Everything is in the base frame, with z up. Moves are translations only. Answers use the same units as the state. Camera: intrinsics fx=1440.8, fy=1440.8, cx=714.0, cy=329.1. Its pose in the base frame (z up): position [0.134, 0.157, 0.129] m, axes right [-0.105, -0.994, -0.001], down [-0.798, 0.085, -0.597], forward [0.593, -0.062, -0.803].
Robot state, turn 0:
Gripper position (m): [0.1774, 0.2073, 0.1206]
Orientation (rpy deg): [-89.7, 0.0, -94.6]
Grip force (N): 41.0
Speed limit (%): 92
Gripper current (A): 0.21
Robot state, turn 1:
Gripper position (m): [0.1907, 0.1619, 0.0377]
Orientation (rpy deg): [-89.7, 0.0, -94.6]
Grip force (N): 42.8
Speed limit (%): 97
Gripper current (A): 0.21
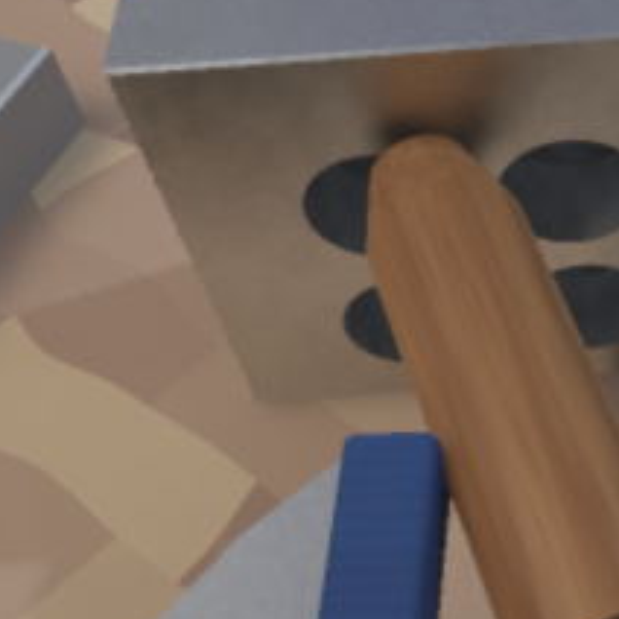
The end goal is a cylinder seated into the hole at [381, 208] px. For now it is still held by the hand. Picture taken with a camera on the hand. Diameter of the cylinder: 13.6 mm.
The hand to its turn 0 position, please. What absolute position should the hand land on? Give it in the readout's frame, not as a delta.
[0.1774, 0.2073, 0.1206]

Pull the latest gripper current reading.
0.21 A

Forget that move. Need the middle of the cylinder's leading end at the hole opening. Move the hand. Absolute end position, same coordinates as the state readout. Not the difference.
[0.1921, 0.1664, 0.0322]
